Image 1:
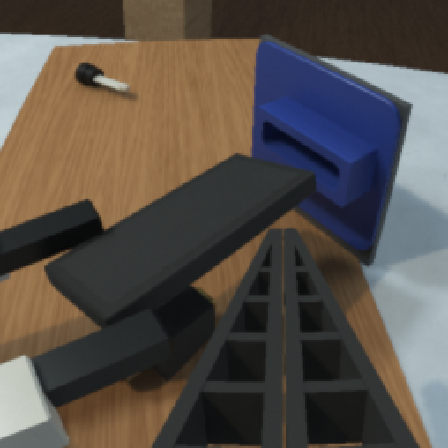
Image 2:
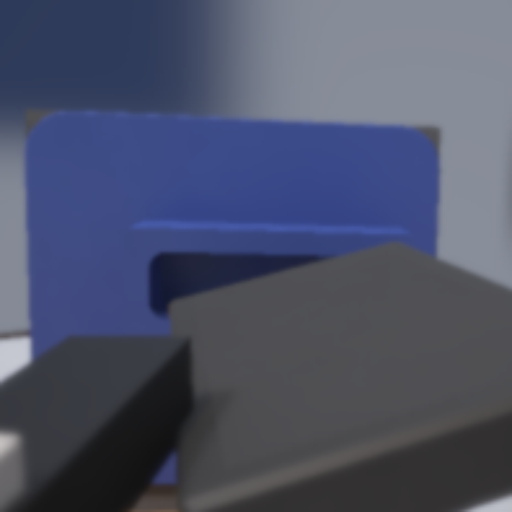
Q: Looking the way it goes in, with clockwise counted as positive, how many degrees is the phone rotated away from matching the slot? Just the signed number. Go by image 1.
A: -15
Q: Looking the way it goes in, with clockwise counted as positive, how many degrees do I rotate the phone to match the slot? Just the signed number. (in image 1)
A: +15
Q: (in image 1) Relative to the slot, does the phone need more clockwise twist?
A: Yes.
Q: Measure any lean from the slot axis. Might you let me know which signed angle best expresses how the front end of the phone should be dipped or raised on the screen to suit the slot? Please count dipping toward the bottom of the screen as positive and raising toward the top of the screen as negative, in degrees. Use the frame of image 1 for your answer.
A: +6°
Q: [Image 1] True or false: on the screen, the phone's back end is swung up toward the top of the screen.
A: False
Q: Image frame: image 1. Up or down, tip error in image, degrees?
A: Up 6°
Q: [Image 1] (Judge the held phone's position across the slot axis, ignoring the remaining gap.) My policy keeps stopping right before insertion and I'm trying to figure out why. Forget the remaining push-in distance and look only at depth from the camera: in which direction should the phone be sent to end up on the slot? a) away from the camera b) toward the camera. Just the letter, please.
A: a
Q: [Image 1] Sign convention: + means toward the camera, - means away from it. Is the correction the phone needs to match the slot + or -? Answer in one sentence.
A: The correction is -.
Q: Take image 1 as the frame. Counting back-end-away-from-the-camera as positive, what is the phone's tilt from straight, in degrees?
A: -6 degrees
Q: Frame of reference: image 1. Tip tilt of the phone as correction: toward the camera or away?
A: As correction, the tip should be tilted 6° toward the camera.
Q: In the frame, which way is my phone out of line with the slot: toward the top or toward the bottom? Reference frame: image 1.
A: bottom
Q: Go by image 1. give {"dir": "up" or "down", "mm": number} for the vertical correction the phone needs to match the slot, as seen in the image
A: {"dir": "up", "mm": 1.9}
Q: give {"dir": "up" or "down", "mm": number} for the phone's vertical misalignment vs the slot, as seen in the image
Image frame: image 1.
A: {"dir": "down", "mm": 1.9}
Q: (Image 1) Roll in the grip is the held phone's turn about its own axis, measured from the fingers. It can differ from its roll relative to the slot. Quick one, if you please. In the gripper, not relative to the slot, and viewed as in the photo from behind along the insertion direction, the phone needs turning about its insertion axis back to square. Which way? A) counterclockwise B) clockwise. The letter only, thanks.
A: B
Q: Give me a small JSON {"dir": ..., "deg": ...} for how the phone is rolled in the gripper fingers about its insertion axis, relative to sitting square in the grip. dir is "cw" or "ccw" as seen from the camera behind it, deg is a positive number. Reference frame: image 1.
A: {"dir": "ccw", "deg": 14}
